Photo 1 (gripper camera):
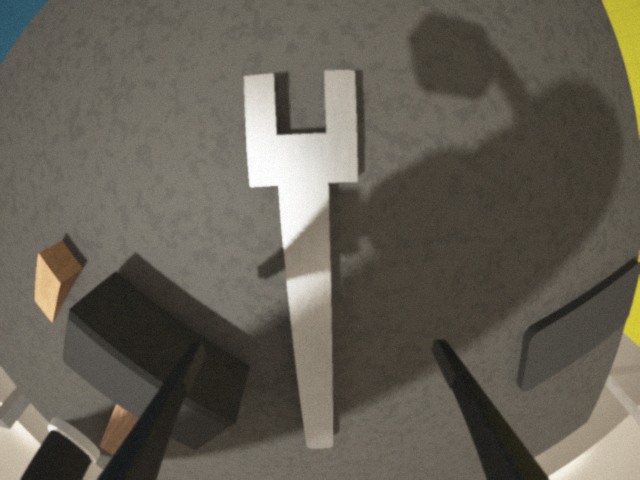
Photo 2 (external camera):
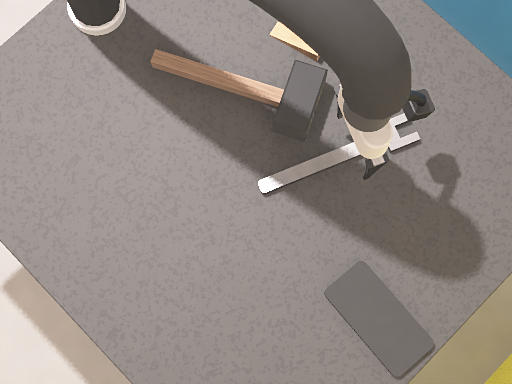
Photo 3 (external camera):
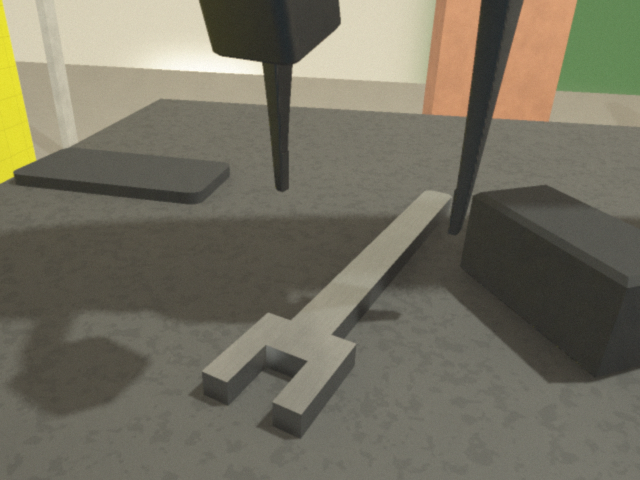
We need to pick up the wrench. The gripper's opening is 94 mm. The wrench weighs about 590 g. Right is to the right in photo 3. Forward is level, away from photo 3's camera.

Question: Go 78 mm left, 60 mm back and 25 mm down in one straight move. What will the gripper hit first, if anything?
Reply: Nothing
